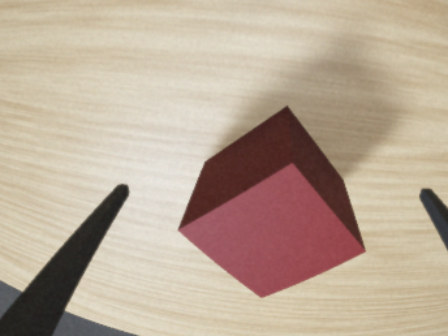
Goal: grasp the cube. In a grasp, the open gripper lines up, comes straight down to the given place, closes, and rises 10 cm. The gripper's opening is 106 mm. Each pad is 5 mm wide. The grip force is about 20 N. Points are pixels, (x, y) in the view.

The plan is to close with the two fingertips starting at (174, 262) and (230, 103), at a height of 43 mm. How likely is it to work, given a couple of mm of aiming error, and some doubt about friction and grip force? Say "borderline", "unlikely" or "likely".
unlikely
